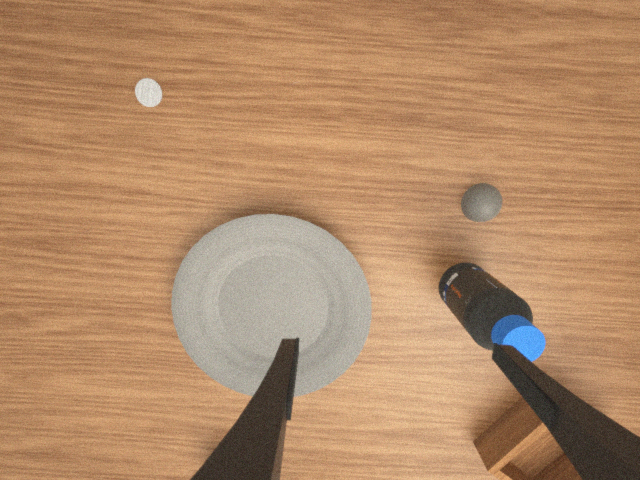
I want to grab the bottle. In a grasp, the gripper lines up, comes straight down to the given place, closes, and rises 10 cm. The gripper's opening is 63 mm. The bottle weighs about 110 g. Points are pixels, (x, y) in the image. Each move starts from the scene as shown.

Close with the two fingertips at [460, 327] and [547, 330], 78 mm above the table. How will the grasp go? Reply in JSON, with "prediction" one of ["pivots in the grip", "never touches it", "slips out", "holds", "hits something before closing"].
{"prediction": "holds"}

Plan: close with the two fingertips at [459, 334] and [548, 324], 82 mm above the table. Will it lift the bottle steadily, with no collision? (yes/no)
yes

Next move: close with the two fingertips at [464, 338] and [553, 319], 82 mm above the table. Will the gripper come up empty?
No.

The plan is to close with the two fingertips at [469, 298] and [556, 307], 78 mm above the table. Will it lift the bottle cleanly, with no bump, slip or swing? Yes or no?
No

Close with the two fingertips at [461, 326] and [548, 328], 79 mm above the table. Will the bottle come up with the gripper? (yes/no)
yes
